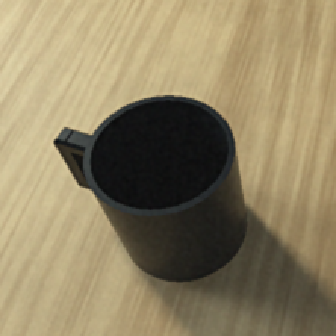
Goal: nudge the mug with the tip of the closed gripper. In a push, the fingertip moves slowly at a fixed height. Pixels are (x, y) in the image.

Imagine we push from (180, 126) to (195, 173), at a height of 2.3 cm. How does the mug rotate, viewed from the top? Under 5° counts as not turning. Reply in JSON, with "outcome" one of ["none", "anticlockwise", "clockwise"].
{"outcome": "clockwise"}
